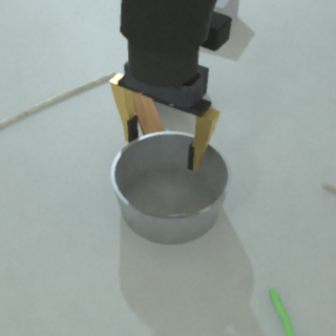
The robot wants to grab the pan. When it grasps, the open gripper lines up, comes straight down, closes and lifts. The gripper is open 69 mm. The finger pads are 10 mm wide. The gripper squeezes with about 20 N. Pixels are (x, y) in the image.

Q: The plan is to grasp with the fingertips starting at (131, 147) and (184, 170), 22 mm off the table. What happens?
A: It swings in the fingers, since they grip too far from its center of mass.
